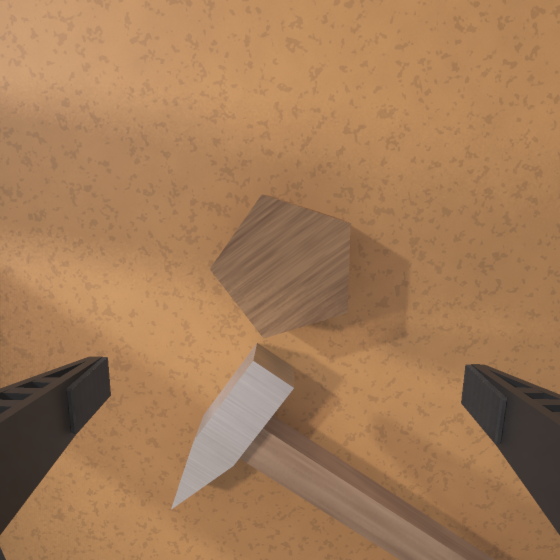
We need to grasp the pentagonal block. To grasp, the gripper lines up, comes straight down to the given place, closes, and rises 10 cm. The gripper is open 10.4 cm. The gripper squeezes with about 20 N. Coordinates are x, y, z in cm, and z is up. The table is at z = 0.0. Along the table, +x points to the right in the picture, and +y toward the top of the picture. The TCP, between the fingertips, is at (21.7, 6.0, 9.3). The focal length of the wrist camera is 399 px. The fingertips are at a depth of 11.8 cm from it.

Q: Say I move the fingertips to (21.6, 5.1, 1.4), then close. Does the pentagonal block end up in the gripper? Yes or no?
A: No
